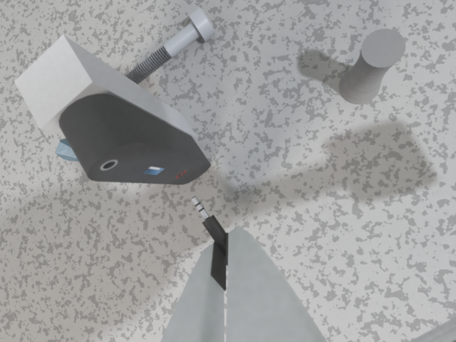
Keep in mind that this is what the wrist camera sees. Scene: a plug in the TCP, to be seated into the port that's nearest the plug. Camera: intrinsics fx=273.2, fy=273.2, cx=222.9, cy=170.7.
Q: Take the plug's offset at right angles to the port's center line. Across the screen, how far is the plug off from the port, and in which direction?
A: 1.3 mm to the left
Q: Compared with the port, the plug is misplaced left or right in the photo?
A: Left
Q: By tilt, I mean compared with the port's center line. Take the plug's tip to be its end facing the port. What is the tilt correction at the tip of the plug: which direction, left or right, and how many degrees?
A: Right, 2°
